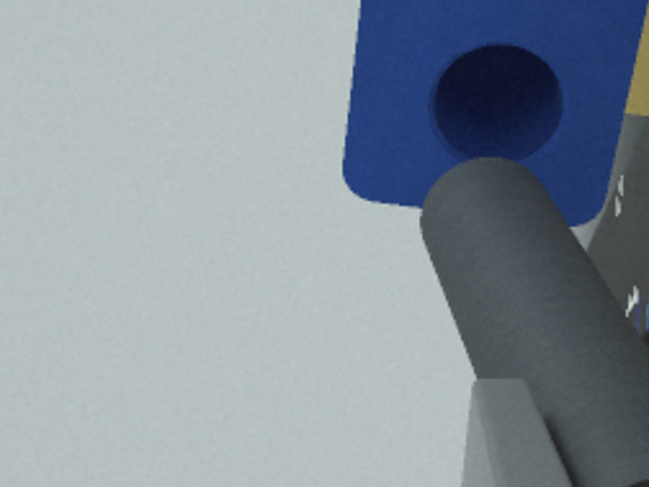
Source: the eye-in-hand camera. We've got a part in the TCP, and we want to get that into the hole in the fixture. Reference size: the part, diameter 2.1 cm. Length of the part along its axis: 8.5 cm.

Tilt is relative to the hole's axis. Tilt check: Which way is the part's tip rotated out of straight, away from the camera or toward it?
The tip is rotated 2.1° away from the camera.

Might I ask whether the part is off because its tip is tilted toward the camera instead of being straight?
No

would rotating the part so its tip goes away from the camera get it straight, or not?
no

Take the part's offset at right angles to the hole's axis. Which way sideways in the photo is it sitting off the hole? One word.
left

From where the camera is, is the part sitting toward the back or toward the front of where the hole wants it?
back

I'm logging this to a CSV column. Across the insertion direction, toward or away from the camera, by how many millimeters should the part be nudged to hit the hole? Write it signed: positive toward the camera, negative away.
13.2

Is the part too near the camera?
No

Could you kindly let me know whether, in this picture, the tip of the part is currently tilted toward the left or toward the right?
The tip is tilted toward the left.

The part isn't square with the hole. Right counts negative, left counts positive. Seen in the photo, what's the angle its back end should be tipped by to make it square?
11.5°

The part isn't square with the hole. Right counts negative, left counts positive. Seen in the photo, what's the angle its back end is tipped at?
-11.5°
